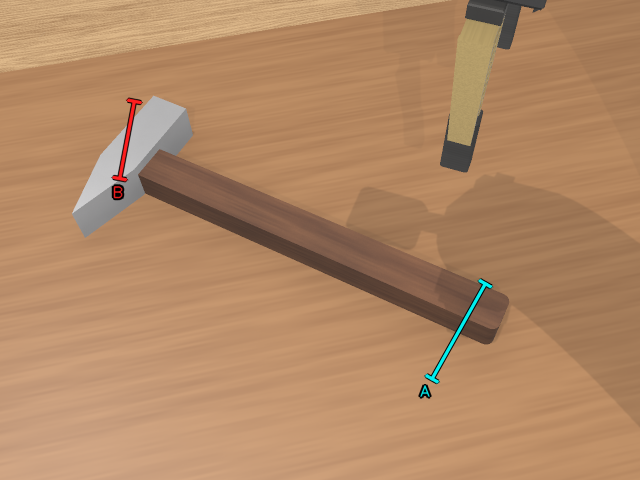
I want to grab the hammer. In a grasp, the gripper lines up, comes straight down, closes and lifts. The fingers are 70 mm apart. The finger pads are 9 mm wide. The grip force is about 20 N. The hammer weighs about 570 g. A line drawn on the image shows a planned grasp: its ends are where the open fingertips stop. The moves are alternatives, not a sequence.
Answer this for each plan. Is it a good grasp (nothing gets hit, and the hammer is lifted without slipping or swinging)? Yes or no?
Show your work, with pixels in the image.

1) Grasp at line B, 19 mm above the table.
Open fingertips: [134, 101] and [119, 178]
Way in: a finger hits the hammer at [107, 172].
Answer: No

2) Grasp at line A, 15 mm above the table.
Open fingertips: [432, 378] and [485, 283]
Way in: clear.
The fingers overlap it by 5 mm from their tips.
Width at the pads: 24 mm
Once gripped, the pads press on it head-on.
Weight: about 570 g
Center of mass: [159, 167], 226 mm horizontally from the middle of where it's gripped
That's more twist than the pads can resist.
Answer: No
